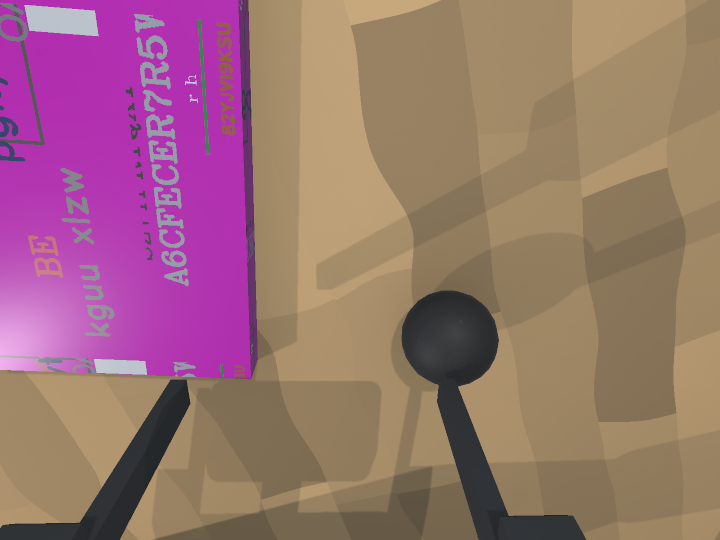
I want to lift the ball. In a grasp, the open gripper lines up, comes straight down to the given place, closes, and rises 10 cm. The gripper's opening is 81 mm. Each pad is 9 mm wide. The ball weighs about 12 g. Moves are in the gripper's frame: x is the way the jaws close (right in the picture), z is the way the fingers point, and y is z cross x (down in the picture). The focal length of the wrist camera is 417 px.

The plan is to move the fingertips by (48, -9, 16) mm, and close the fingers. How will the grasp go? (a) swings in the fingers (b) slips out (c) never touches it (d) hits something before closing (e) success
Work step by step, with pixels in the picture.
Open fingertips: (337, 339) and (561, 339)
Their height above the table: 18 mm
Way in: clear.
The fingers overlap it by 16 mm from their tips.
Width at the pads: 32 mm
Once gripped, the pads press on it about 10° from head-on.
Weight: about 12 g
Center of mass: (448, 337), 0 mm horizontally from the middle of where it's gripped
The pads can hold that.
Answer: e

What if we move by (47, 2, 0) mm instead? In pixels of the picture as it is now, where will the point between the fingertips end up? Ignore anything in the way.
(455, 393)

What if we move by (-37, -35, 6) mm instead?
(191, 284)
